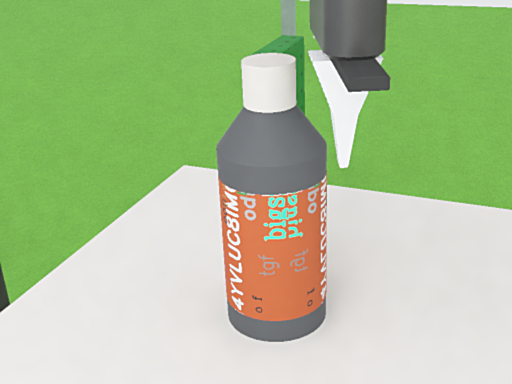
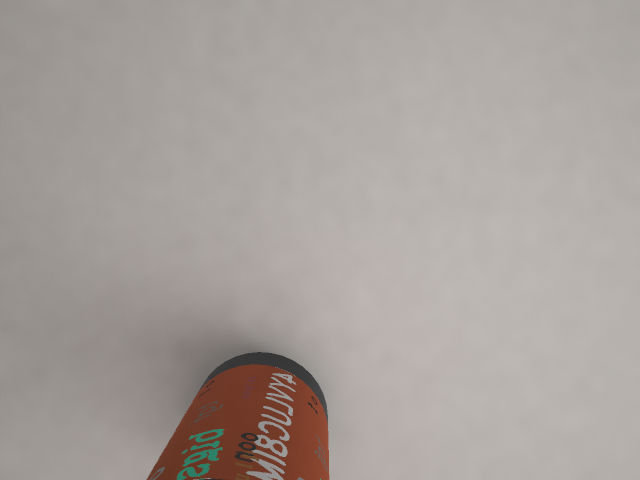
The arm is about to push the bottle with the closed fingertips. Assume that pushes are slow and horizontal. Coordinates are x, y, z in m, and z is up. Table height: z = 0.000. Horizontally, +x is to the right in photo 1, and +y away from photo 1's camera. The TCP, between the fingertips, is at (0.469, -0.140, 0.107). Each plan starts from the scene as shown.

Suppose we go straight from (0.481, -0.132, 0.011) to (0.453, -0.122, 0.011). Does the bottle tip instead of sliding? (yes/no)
no

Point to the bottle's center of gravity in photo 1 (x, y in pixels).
(273, 217)

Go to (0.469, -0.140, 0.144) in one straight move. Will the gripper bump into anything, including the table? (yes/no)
no

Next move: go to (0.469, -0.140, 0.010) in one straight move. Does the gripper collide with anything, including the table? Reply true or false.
true

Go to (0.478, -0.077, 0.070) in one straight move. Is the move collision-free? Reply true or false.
true

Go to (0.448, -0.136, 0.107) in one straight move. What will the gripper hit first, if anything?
The bottle
